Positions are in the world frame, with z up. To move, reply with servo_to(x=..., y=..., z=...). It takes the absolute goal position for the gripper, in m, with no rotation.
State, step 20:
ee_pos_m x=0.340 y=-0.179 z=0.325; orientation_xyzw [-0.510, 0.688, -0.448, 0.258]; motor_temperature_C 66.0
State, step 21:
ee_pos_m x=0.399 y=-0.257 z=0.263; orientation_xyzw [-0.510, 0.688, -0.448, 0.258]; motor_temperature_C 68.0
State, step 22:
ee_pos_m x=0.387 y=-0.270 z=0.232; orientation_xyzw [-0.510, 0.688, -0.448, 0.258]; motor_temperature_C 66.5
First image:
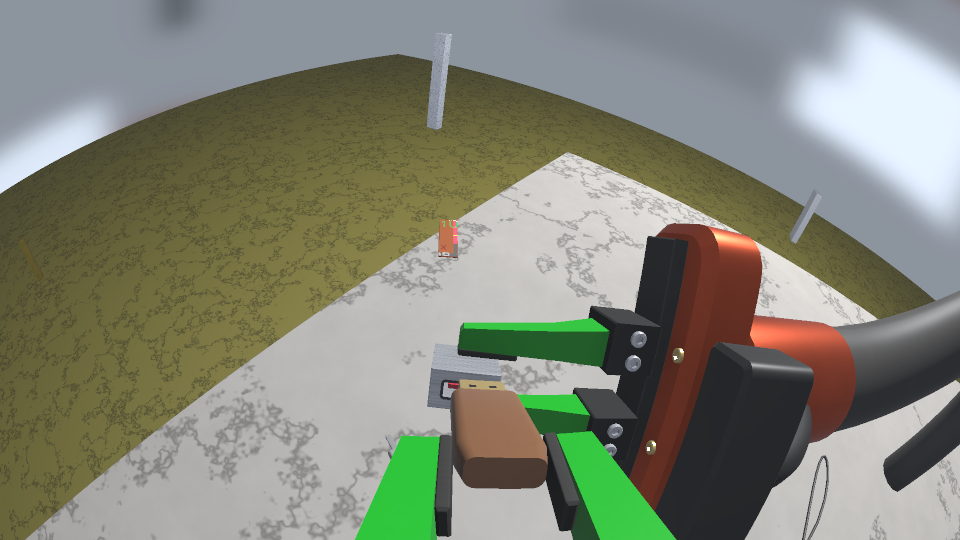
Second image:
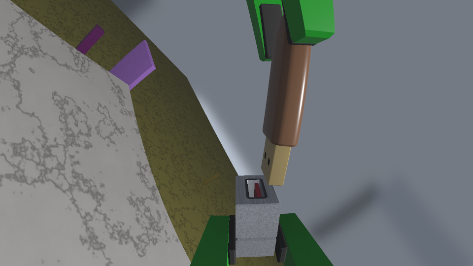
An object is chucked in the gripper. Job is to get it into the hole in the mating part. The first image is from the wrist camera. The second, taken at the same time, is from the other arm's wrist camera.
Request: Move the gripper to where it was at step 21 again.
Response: servo_to(x=0.399, y=-0.257, z=0.263)

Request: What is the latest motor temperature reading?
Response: 66.5 C
